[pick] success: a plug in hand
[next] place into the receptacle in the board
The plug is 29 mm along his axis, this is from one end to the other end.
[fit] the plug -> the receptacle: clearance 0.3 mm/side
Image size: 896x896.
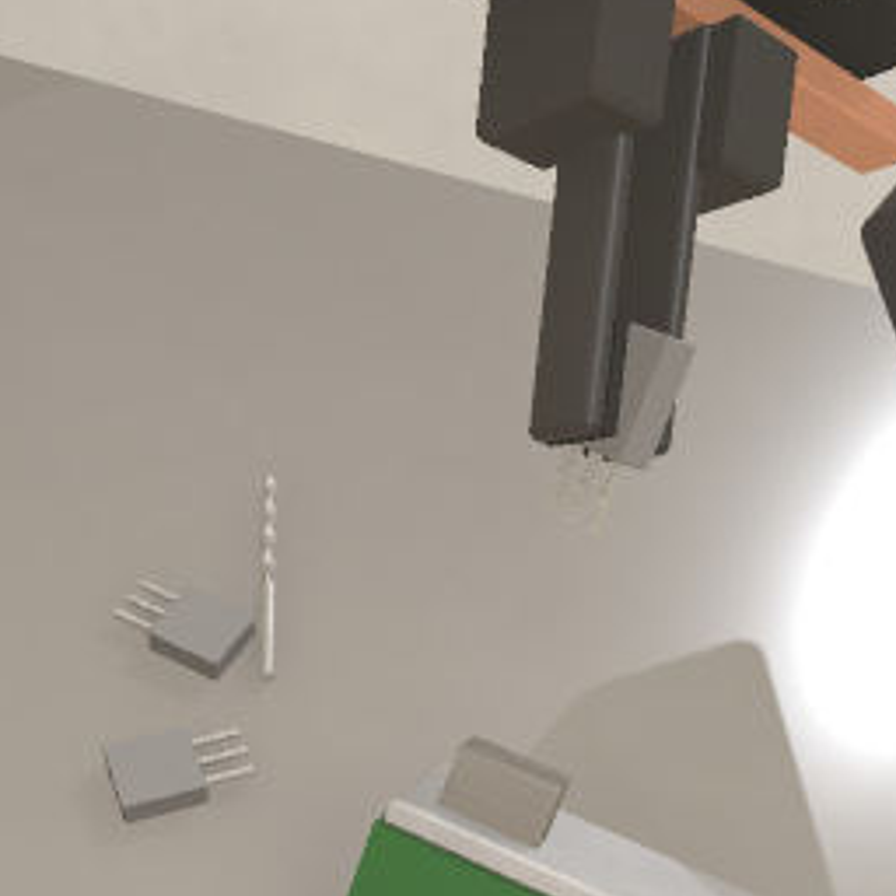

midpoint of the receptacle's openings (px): (516, 761)
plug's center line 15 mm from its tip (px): (608, 422)
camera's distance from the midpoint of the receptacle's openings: 23.0 cm
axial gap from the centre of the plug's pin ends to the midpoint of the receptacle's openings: 42 mm
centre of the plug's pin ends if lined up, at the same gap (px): (610, 525)
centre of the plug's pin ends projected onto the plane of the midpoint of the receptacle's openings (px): (475, 765)
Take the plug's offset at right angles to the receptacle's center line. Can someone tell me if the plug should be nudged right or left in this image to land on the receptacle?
It should be nudged right.
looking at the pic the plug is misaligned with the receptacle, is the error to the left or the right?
to the left
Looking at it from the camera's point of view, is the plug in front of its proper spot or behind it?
front
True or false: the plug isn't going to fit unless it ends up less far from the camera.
False
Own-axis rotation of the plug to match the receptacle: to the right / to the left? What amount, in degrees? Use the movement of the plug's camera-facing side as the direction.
36 degrees right
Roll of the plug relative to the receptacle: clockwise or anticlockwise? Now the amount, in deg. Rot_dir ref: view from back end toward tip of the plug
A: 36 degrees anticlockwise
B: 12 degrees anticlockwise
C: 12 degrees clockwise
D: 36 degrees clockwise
D
